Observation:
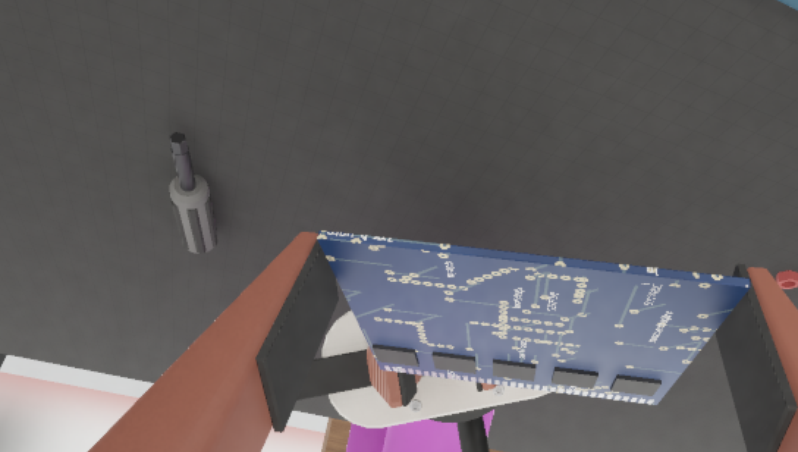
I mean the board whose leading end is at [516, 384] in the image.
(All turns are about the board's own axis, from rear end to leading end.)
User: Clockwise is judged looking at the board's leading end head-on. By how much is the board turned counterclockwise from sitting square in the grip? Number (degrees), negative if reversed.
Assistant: 2
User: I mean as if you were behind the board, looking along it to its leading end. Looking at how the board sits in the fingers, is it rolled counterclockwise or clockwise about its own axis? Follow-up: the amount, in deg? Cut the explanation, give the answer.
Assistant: 2° clockwise
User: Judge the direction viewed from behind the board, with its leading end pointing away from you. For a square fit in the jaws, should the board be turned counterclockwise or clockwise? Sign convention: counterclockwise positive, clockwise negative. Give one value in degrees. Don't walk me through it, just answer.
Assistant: 2
